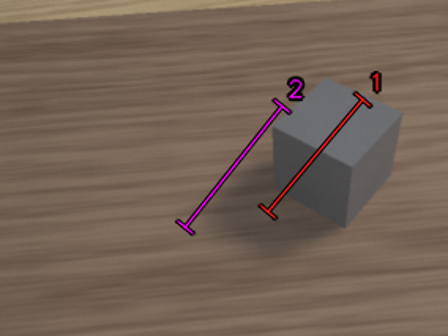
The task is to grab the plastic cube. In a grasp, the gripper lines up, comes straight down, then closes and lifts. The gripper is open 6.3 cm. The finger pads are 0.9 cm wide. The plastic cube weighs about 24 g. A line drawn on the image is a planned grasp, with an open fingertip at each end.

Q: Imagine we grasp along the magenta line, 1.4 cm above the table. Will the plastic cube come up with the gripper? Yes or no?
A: No
